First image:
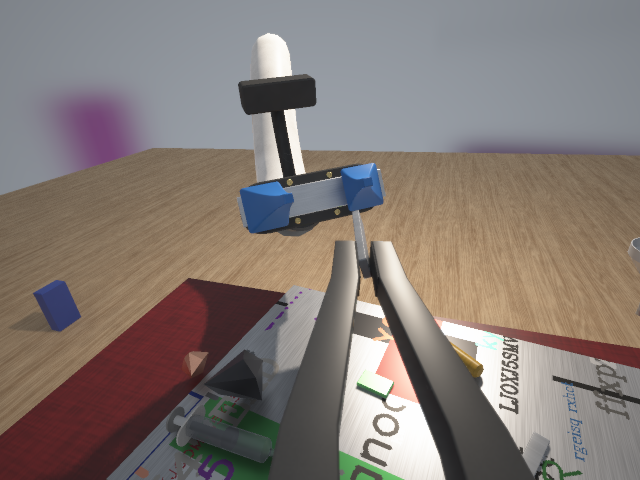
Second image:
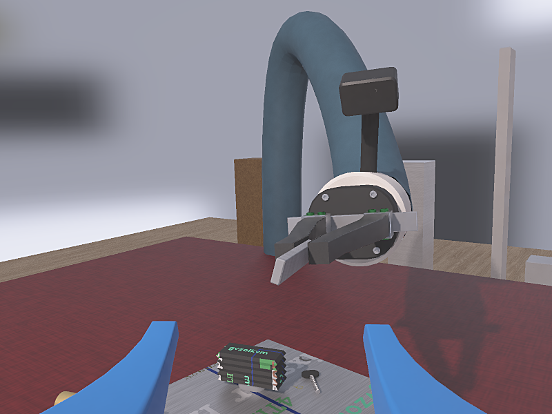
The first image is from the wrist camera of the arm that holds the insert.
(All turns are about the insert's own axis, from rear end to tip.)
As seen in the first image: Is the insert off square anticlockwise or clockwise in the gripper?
anticlockwise
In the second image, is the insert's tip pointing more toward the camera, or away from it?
toward
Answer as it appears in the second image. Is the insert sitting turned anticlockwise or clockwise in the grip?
clockwise
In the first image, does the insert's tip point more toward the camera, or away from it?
away
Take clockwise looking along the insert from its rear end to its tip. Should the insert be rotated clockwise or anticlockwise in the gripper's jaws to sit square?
clockwise
